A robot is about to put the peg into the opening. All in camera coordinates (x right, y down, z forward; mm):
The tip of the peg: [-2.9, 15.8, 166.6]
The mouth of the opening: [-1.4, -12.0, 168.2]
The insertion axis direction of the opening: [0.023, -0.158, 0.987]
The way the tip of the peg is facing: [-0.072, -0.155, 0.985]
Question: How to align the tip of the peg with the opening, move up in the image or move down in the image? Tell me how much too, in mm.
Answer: Up, 27.2 mm

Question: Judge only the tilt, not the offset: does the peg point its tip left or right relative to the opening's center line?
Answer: Left

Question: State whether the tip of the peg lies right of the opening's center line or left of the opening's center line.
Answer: Left
